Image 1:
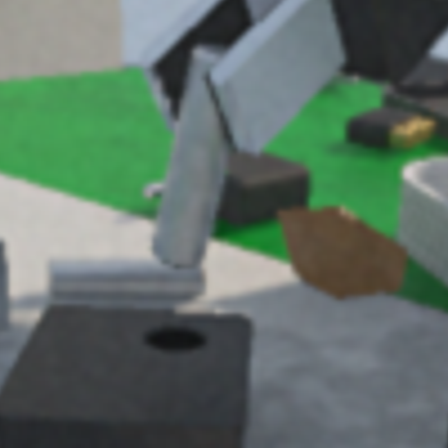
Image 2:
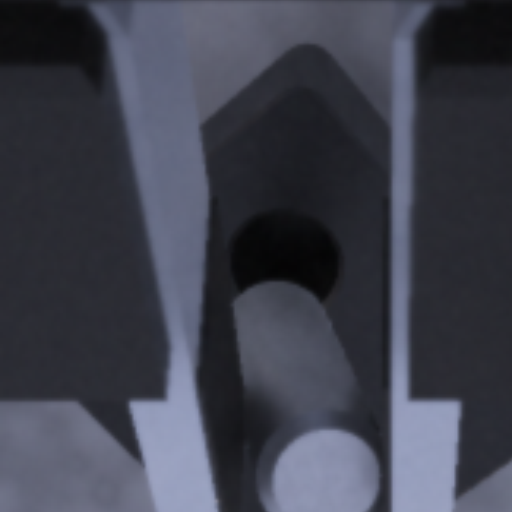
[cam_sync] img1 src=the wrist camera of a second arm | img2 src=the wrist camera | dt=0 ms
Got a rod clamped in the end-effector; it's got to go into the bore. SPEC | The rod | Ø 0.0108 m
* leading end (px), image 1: (176, 259)
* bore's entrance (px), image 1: (176, 337)
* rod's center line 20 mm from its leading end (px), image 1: (197, 164)
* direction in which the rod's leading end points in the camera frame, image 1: [-0.25, 0.86, 0.44]
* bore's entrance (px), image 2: (284, 267)
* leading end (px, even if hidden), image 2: (275, 330)
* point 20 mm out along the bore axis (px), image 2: (273, 339)
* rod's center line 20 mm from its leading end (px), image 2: (296, 392)
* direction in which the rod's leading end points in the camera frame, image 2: [-0.16, -0.41, 0.90]
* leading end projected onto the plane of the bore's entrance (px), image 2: (284, 268)
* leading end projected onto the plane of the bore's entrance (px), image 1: (175, 338)

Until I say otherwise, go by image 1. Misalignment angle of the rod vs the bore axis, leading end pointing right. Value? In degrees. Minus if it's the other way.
-11

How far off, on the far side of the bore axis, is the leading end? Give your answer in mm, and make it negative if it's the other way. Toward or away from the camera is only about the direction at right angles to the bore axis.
-0.1

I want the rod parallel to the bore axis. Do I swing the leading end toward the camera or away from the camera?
toward

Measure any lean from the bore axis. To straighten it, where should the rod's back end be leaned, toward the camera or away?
It should be leaned away from the camera.

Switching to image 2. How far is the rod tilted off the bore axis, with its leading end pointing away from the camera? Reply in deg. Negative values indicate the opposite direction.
8

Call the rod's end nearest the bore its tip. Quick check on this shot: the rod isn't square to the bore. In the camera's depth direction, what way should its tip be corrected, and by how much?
Toward the camera, 8°
